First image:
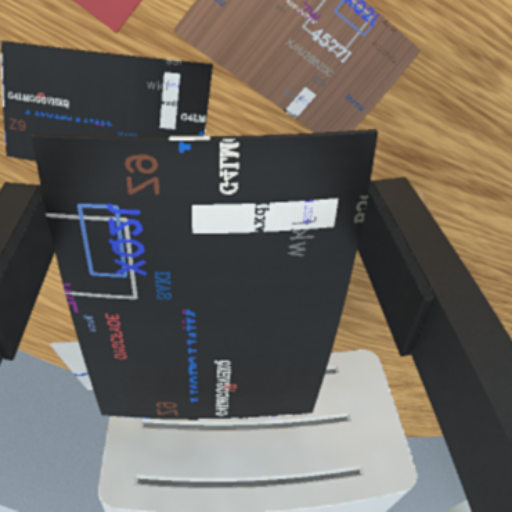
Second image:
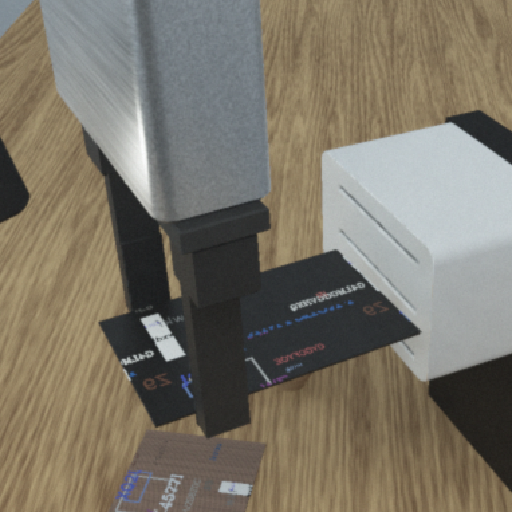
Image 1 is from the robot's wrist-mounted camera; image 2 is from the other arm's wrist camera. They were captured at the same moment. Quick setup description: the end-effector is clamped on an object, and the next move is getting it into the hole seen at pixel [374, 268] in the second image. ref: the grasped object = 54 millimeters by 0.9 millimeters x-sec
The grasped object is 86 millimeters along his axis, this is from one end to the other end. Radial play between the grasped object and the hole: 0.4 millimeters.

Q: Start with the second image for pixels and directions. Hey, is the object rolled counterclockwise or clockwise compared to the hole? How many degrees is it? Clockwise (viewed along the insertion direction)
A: 0.0°
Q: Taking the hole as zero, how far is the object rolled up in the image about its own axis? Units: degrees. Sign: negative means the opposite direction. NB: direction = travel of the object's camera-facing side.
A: 0.0
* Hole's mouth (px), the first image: (248, 425)
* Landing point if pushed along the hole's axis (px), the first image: (206, 426)
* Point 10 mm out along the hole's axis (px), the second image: (348, 275)
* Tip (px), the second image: (376, 288)
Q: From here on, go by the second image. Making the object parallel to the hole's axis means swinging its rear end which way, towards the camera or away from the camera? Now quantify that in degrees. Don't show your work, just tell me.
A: 2.3° away
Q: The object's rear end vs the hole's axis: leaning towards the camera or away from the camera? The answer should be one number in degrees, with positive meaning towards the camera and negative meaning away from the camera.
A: 2.3
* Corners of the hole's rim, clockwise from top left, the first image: (146, 421), (344, 415), (346, 420), (145, 426)
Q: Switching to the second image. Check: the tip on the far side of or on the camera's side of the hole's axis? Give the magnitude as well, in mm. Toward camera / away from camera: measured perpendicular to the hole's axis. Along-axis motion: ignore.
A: 8.7 mm to the camera's side
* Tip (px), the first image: (207, 419)
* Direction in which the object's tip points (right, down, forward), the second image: [0.89, -0.28, 0.34]
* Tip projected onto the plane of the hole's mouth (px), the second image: (390, 284)
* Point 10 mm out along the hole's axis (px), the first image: (252, 409)
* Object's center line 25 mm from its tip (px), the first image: (206, 370)
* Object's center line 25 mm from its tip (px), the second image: (308, 310)
